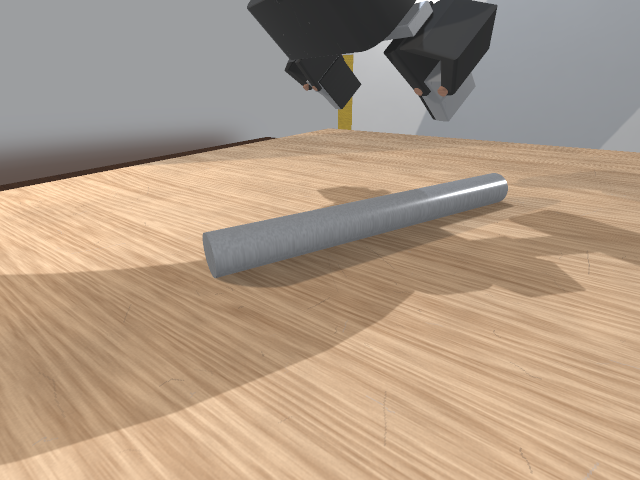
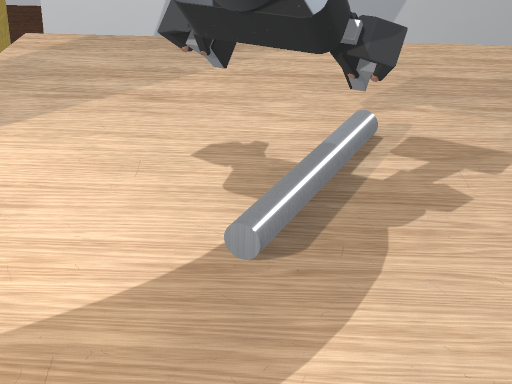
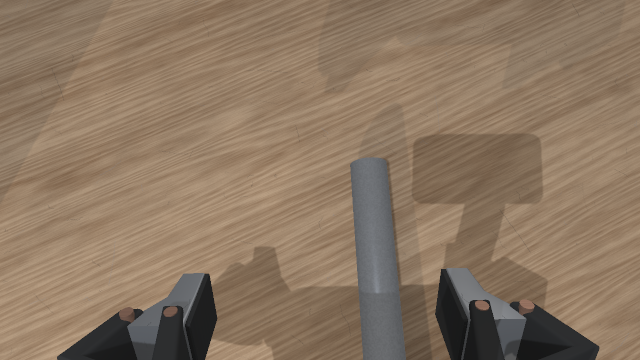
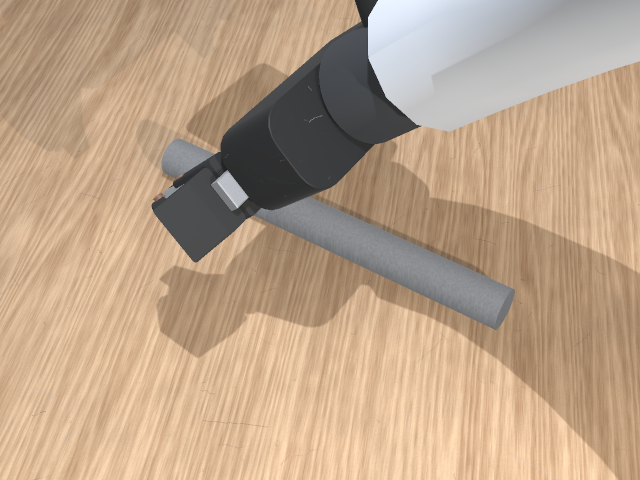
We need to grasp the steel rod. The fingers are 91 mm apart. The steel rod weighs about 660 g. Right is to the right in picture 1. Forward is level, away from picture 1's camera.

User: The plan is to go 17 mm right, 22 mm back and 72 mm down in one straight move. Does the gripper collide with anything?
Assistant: Yes
